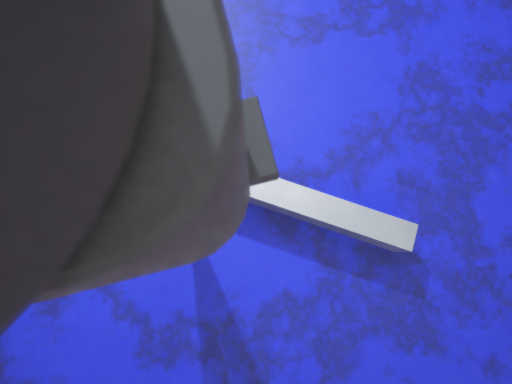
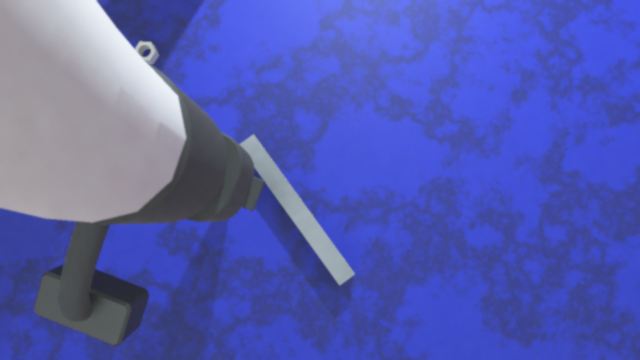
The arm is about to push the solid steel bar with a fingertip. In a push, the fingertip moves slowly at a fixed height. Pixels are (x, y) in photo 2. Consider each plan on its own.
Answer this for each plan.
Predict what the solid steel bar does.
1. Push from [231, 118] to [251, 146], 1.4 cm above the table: It slides along with almost no turn.
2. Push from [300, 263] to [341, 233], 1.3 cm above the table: It slides, and turns counterclockwise by about 25° (seen from above).
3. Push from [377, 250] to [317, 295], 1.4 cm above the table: It slides, and turns clockwise by about 25° (seen from above).
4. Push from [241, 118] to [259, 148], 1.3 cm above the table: It slides along with almost no turn.
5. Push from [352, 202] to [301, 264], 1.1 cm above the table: It slides, and turns clockwise by about 25° (seen from above).
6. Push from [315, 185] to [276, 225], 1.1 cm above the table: It slides, and turns counterclockwise by about 30° (seen from above).
